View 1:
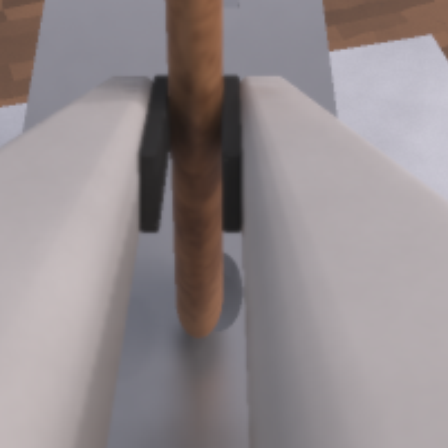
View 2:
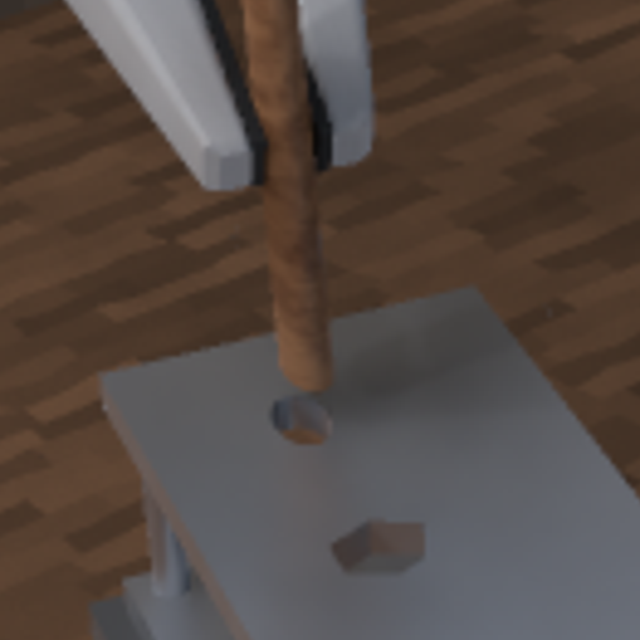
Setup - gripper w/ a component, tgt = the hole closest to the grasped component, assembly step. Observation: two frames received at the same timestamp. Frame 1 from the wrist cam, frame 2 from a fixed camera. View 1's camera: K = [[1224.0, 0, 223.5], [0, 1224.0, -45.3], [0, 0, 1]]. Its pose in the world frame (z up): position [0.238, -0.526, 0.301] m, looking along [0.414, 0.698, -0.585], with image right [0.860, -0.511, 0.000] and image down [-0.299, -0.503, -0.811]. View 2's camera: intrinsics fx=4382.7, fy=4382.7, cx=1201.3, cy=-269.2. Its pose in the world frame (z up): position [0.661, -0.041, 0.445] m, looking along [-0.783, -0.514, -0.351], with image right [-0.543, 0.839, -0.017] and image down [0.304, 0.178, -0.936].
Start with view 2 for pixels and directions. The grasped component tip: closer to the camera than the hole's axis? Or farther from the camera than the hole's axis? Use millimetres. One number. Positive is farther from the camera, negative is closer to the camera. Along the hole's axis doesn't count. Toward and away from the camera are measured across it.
5
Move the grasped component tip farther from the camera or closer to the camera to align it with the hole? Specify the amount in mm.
closer, 5 mm
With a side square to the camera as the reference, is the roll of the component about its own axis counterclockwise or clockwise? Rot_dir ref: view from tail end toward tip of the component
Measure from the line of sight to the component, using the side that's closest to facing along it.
counterclockwise
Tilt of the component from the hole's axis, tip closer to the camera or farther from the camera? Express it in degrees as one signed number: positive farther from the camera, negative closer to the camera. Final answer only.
0
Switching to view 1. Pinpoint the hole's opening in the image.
[217, 289]
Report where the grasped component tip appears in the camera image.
[199, 298]
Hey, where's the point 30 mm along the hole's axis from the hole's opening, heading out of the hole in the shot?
[217, 141]
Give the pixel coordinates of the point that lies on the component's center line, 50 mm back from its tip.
[194, 20]
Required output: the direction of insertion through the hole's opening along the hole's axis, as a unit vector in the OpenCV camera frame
[0.00, 0.81, 0.58]
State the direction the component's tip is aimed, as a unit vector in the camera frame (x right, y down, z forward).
[0.00, 0.81, 0.58]
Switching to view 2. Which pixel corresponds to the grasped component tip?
[307, 370]
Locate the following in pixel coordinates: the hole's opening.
[301, 420]
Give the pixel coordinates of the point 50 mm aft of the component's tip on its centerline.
[273, 30]
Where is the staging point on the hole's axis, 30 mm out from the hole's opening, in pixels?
[281, 218]
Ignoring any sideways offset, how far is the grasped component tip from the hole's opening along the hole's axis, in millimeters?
4 mm
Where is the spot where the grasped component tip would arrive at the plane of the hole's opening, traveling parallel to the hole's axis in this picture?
[310, 399]
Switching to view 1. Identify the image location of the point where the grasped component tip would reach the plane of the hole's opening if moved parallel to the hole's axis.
[199, 318]
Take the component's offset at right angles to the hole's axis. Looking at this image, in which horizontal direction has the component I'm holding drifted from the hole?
To the left.
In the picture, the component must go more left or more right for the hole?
More right
